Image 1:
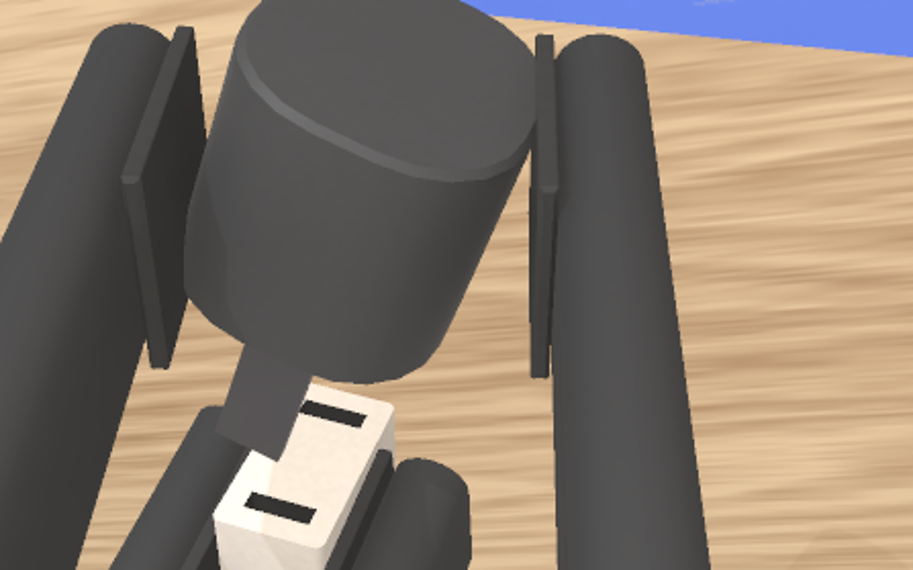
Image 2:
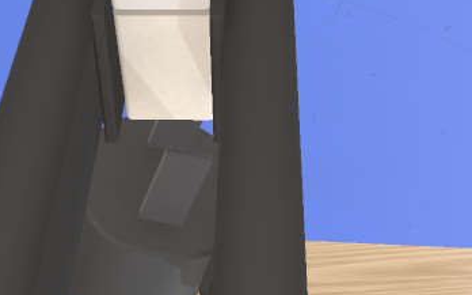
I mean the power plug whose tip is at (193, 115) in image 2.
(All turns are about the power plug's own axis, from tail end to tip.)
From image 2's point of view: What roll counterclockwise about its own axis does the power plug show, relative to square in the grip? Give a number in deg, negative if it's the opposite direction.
17
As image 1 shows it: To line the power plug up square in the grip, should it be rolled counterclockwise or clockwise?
Counterclockwise
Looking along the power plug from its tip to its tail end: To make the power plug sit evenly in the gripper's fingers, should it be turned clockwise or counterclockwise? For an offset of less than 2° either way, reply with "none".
Clockwise
